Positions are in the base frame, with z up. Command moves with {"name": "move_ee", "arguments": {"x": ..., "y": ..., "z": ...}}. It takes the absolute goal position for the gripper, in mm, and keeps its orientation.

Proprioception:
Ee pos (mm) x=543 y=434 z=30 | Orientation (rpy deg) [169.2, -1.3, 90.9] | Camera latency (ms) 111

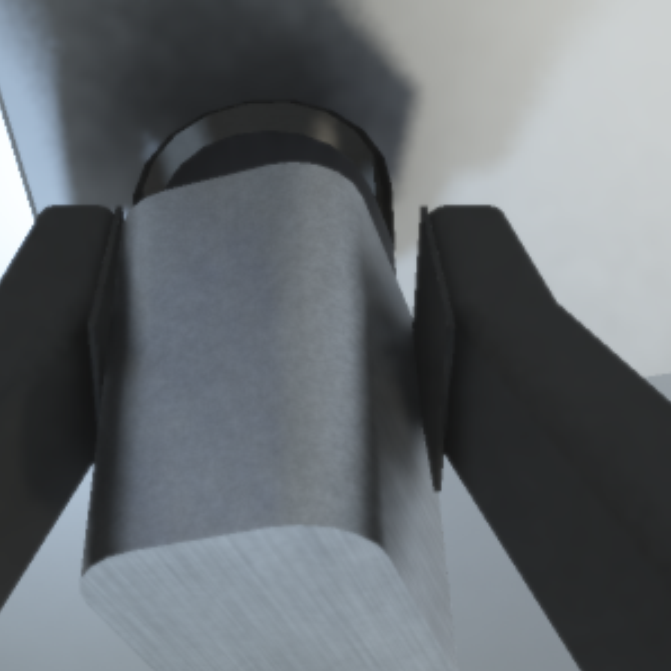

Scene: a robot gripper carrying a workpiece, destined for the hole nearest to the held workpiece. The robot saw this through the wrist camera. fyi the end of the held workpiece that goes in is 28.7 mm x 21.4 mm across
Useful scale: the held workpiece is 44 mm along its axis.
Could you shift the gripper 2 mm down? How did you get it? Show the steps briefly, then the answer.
Now at x=543 y=434 z=30
Move by x=0 y=0 z=-2
x: 543 + 0 = 543
y: 434 + 0 = 434
z: 30 - 2 = 28
Answer: {"name": "move_ee", "arguments": {"x": 543, "y": 434, "z": 28}}
